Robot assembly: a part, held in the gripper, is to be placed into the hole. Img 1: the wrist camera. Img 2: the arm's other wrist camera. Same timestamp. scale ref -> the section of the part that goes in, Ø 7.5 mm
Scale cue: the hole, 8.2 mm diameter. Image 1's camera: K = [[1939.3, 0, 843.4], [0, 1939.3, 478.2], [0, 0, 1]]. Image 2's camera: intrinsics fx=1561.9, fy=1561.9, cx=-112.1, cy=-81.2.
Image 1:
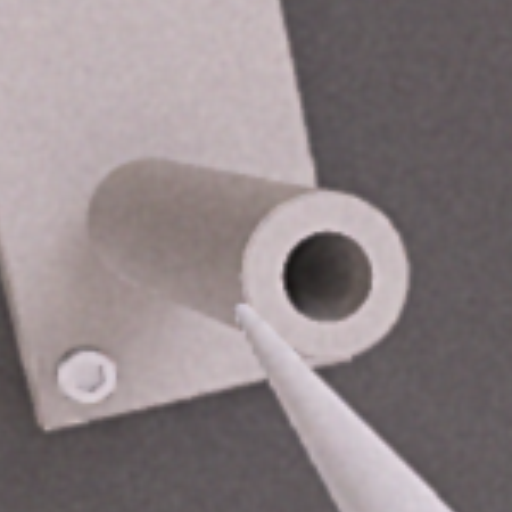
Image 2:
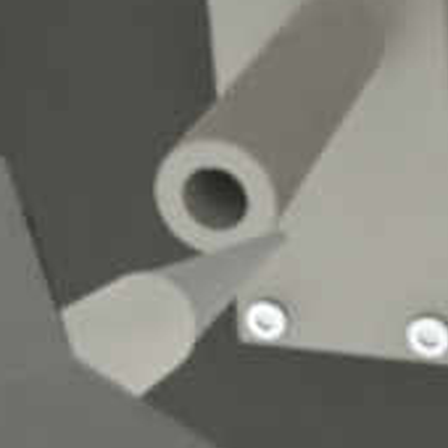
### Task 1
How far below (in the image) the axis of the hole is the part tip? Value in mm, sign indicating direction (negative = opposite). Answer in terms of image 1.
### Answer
5.3
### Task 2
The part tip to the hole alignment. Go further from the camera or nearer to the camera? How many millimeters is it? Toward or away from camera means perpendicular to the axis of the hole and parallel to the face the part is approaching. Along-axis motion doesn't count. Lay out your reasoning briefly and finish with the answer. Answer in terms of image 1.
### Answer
Image 1: tip at x=241, y=312, hole at x=328, y=277
Image 2: tip at x=280, y=235, hole at x=214, y=198
Let g be the gap along the axis, d the offset away from image 1's camera, and s the offset downward in image 1
s ≈ 5.3 mm
In image 1 it looks -5.8 mm out along the axis: 0.31 g + 0.95 d - 0.05 s = -5.8
In image 2 it looks -1.2 mm out along the axis: 0.47 g + 0.1 d - 0.88 s = -1.2
Solving: g = 9.3 mm, d = -8.8 mm
Answer: 8.8 mm further
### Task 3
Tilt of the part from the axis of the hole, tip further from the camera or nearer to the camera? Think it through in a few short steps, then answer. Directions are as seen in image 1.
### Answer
Tip at x=241, y=312
30 mm back along its center line: x=357, y=467
If it were straight, that would be at x=358, y=359
The difference has a component of 41.2 px further from the camera
At about 13.65 px/mm, that's 41.2 / 13.65 = 3.0 mm
Its tail end leans asin(3.0 / 30) = 6° that way, so its tip points nearer to the camera
Answer: nearer
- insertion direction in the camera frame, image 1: [-0.53, -0.18, 0.83]
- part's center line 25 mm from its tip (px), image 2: x=225, y=271
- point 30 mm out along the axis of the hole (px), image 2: x=132, y=307
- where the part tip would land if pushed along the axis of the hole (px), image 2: x=299, y=205
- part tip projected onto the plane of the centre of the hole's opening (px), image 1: x=213, y=300
